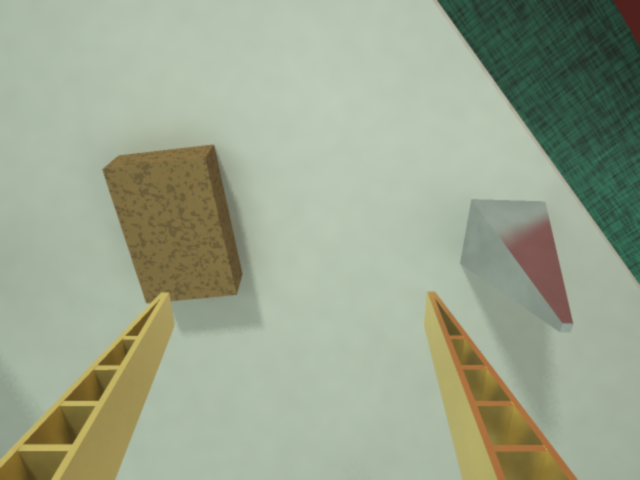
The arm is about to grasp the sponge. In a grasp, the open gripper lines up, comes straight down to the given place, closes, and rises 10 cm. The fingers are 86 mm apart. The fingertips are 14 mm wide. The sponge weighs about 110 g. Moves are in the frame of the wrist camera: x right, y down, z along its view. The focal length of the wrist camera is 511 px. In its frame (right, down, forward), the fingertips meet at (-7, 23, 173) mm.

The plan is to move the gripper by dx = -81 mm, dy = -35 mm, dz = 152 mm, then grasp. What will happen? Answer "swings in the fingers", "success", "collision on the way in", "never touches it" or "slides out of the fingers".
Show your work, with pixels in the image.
Open fingertips: (113, 222) and (248, 221)
Their height above the table: 8 mm
Way in: clear.
The fingers overlap it by 18 mm from their tips.
Width at the pads: 61 mm
Once gripped, the pads press on it about 5° from head-on.
Weight: about 110 g
Center of mass: (178, 226), 1 mm horizontally from the middle of where it's gripped
The pads can hold that.
Answer: success

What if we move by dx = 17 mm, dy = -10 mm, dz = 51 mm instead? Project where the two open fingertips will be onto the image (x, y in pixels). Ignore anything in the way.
(245, 269) and (440, 268)

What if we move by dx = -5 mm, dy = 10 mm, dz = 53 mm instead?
(194, 315) and (388, 314)
